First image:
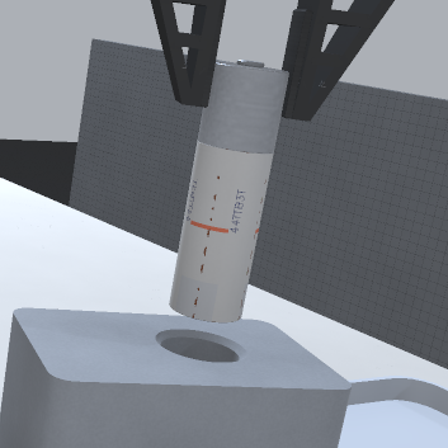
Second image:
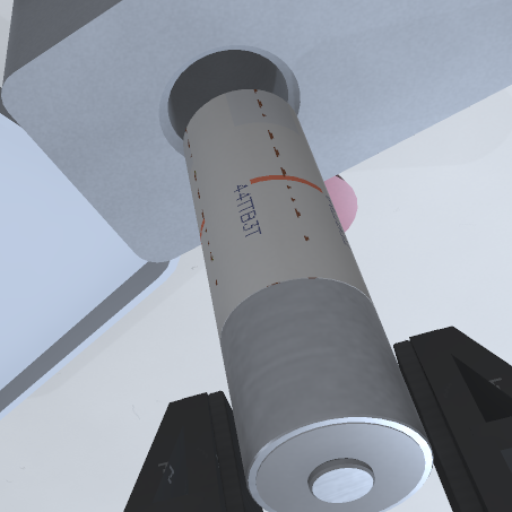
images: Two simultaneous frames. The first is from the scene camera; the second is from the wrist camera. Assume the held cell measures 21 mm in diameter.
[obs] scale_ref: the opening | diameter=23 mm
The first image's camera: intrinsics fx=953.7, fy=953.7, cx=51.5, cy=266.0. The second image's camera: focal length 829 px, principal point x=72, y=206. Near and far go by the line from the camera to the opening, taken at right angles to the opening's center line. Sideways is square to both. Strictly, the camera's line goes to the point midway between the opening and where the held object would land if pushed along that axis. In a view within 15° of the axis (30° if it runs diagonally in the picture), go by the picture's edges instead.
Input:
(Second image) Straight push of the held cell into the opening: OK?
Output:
Yes. It's lined up and straight, so push it straight in.
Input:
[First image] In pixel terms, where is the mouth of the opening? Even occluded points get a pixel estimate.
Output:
x=200, y=345
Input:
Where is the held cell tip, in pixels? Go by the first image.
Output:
x=204, y=311
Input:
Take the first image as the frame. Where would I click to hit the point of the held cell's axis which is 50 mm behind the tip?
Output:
x=236, y=139
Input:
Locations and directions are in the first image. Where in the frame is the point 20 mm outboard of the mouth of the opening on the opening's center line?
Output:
x=212, y=279
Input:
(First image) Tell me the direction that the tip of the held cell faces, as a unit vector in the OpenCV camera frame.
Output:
[-0.13, 0.96, 0.26]
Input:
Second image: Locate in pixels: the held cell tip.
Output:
x=241, y=138
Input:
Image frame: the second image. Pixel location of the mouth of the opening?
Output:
x=229, y=108
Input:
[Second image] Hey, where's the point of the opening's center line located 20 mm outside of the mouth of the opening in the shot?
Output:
x=246, y=169
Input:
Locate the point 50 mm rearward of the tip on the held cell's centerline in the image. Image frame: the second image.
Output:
x=301, y=345
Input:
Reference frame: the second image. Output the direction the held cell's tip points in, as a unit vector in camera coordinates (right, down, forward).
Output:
[0.00, -0.61, 0.79]
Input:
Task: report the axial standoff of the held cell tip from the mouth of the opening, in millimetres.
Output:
10.3 mm
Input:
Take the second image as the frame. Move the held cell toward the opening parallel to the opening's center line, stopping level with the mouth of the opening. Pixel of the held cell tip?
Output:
x=232, y=109
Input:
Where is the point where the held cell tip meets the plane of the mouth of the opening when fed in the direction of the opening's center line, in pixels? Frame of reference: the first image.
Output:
x=198, y=344
